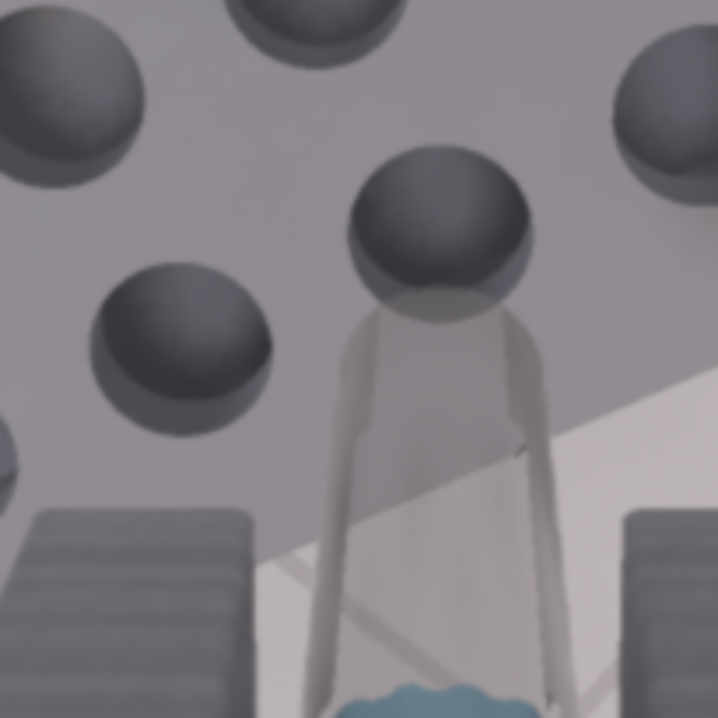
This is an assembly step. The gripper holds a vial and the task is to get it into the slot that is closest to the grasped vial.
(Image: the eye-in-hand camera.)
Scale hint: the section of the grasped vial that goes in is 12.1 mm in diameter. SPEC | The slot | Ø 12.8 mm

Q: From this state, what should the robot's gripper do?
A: It's lined up and straight, so slide it straight in.
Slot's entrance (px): (440,234)
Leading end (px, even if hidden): (441,380)
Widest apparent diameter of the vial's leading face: 187 px
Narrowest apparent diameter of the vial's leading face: 176 px
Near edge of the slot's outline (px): (440,144)
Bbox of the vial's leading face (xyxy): [347, 291, 534, 467]
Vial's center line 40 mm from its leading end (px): (439,678)
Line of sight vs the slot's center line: 16°
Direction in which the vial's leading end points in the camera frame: [0.00, -0.28, 0.96]
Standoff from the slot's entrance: 29.8 mm
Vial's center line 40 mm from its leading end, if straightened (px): (442,677)
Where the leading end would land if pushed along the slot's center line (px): (440,234)
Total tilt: 0°
